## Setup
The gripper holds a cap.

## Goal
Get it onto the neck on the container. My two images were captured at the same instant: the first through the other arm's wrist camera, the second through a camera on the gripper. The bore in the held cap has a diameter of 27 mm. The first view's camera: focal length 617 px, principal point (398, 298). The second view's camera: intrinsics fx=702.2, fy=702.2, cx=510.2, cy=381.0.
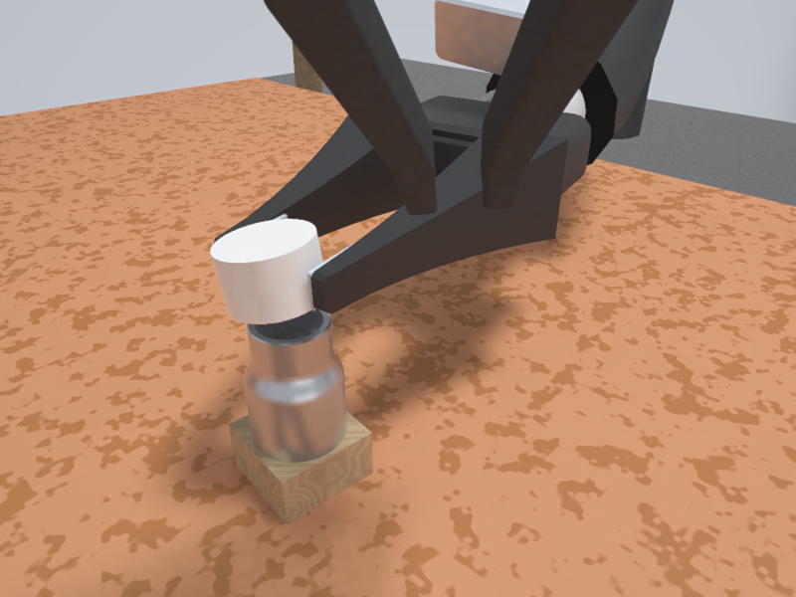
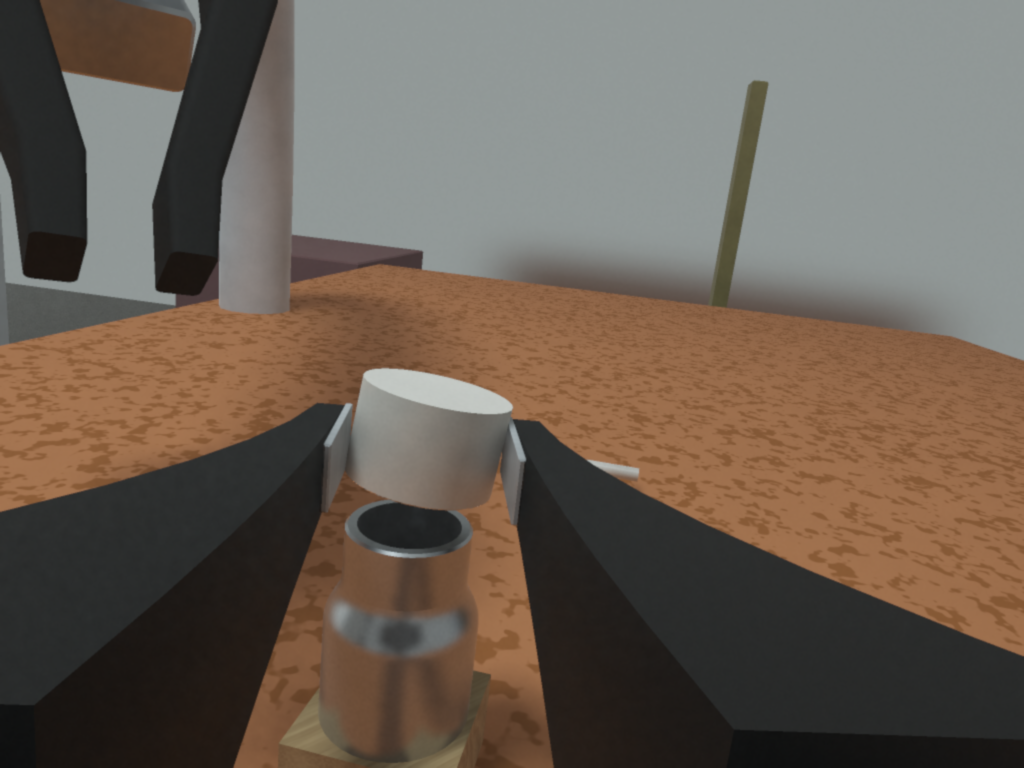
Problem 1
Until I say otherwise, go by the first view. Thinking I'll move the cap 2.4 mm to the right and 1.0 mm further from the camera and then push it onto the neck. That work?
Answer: No. Swing the cap's upper end 8° to the right and 3° nearer to the camera, pivoting on its lower end. Then make that move, and guide it straight on.
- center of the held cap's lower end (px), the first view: (279, 298)
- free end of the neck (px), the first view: (289, 320)
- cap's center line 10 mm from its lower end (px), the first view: (271, 269)
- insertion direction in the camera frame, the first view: [0.00, 0.87, 0.50]
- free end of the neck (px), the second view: (410, 524)
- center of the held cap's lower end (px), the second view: (418, 479)
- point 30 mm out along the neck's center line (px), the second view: (421, 385)
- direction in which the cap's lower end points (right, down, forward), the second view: [-0.24, 0.96, 0.17]
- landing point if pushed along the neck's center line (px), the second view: (415, 519)
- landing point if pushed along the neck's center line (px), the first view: (281, 323)
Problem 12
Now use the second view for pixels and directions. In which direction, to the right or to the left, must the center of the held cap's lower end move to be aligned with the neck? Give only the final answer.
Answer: left
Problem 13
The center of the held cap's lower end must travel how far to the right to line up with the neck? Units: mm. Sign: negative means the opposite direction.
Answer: -1.0
